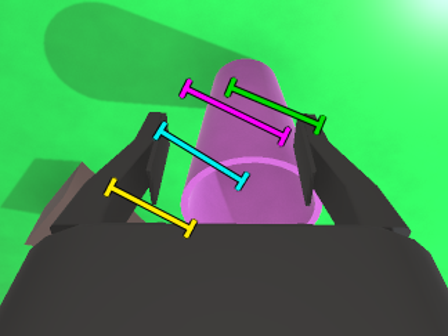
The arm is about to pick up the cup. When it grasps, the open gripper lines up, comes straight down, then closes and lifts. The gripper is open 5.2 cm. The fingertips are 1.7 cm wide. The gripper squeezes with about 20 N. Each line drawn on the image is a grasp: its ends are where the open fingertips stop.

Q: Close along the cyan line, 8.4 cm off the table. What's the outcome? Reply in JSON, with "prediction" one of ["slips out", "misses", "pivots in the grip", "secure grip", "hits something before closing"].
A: {"prediction": "secure grip"}
